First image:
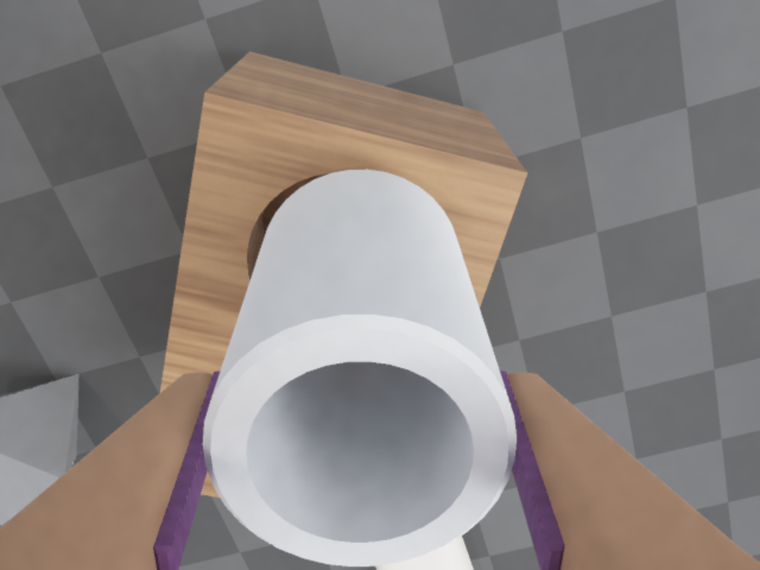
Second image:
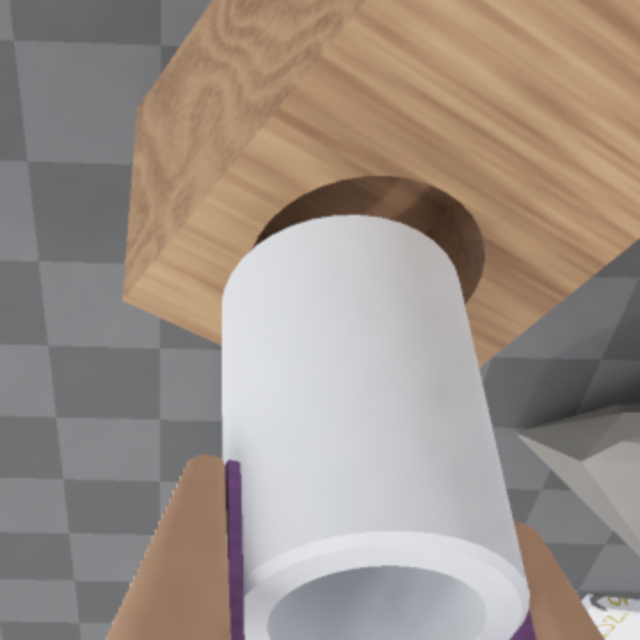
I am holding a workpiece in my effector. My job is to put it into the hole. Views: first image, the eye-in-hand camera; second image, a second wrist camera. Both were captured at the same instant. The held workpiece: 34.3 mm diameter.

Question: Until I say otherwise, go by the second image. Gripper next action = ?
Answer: Shift the workpiece 4 mm right and 1 mm toward the camera. Then push it straight in.
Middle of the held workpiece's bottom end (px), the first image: [360, 265]
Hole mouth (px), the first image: [342, 264]
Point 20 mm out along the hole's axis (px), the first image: [338, 316]
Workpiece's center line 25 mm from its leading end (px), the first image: [360, 337]
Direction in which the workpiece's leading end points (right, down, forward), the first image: [-0.02, -0.44, 0.90]
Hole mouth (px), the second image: [365, 271]
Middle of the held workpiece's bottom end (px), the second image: [340, 308]
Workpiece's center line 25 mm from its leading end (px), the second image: [355, 443]
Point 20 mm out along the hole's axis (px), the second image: [379, 371]
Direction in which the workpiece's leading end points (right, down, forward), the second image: [0.00, -0.75, 0.66]
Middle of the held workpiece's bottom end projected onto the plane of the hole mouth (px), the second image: [336, 278]
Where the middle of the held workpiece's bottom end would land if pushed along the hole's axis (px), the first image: [360, 251]
